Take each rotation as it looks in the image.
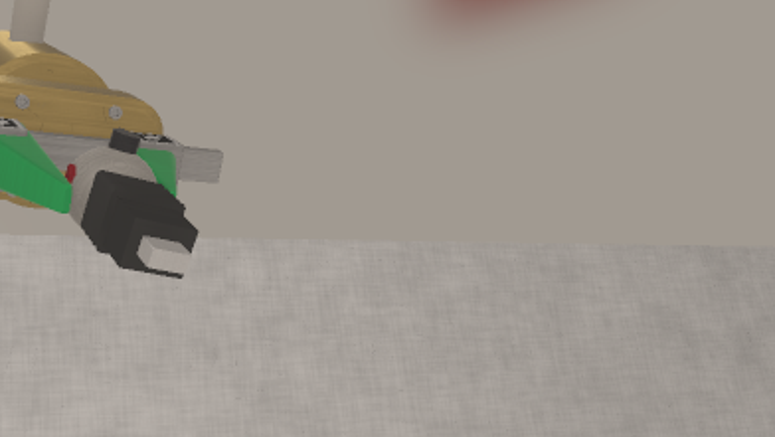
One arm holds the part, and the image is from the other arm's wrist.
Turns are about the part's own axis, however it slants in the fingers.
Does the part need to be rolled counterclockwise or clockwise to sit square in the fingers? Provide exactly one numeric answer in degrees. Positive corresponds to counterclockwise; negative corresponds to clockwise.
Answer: 8
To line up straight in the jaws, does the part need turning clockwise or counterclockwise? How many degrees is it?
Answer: 8 deg counterclockwise
